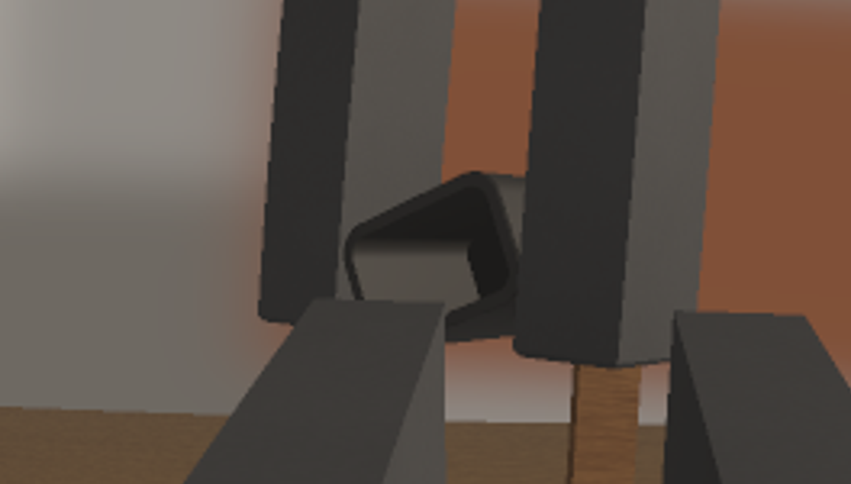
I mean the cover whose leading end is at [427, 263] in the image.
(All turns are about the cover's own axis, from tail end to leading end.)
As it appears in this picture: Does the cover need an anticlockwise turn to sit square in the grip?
no
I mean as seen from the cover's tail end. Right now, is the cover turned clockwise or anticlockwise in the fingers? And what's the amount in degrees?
clockwise, 24°
